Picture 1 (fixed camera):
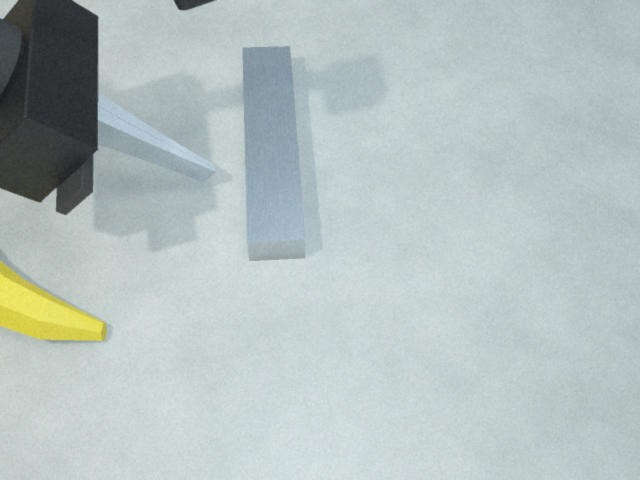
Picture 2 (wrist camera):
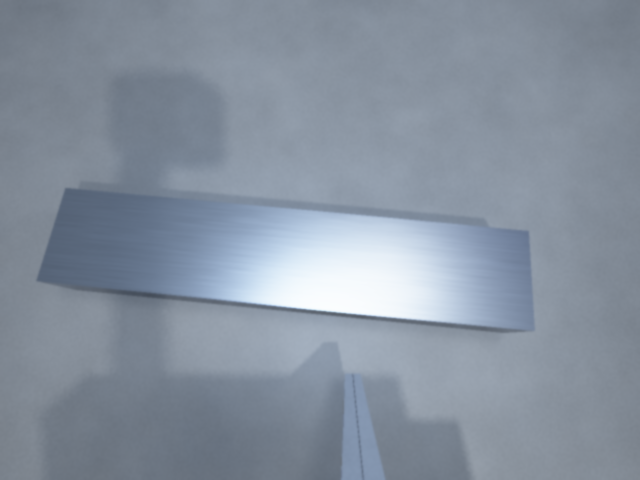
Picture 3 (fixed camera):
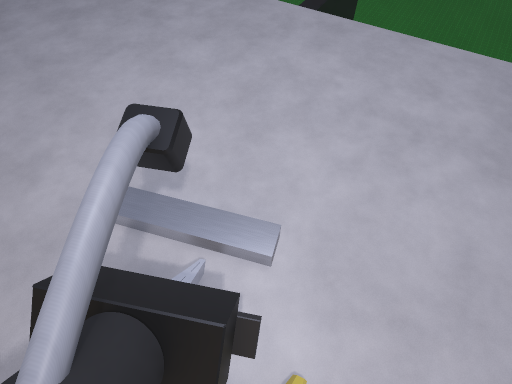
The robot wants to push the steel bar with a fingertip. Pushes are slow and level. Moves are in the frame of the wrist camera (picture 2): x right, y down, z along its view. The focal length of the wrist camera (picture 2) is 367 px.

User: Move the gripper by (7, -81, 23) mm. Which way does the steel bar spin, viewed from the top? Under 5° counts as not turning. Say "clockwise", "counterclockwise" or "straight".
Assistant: counterclockwise

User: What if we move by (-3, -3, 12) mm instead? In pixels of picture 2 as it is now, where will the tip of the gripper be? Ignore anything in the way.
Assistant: (338, 362)
